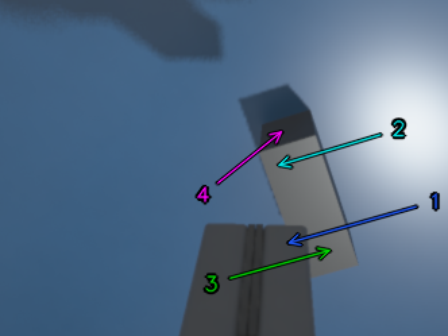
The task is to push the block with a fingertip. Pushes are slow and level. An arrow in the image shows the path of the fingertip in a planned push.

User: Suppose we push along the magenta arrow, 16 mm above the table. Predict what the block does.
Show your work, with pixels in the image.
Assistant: The push goes from [217, 183] to [281, 132].
In the image, it goes mostly right.
The center of mass is at [307, 190].
The push's line passes above the center of mass.
Pushing right, above the center of mass, turns it clockwise.
Answer: It slides, and turns clockwise by about 30° (seen from above).
